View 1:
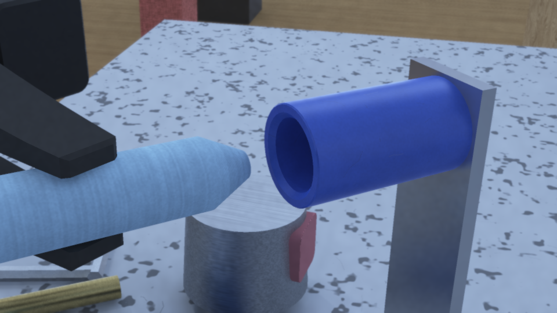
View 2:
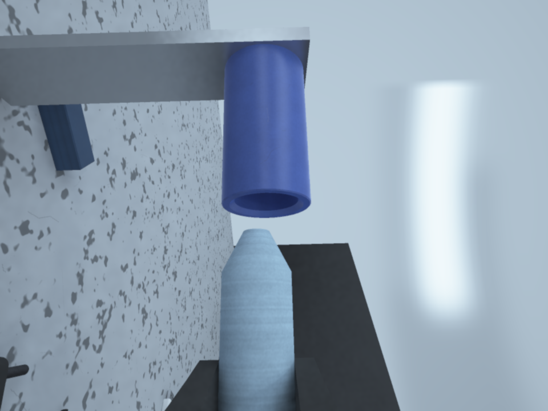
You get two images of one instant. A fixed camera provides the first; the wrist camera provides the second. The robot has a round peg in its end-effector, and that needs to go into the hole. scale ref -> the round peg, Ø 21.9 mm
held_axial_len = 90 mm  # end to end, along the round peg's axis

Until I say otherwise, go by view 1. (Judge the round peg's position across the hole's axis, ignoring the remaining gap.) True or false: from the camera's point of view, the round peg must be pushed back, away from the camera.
False

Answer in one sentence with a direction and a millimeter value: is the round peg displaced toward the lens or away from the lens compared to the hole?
It is displaced 7.8 mm away from the lens.
